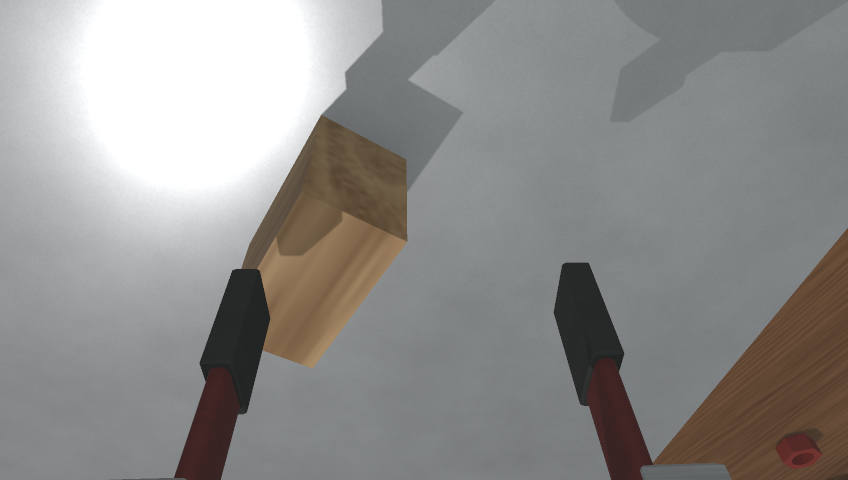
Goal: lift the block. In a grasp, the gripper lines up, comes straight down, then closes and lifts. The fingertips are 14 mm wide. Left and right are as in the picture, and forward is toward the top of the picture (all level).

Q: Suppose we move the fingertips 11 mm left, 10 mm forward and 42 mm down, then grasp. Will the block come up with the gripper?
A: No.

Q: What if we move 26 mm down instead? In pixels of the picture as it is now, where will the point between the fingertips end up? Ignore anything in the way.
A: (411, 230)

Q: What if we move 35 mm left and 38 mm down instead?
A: (293, 208)

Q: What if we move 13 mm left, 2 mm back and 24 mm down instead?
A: (365, 239)
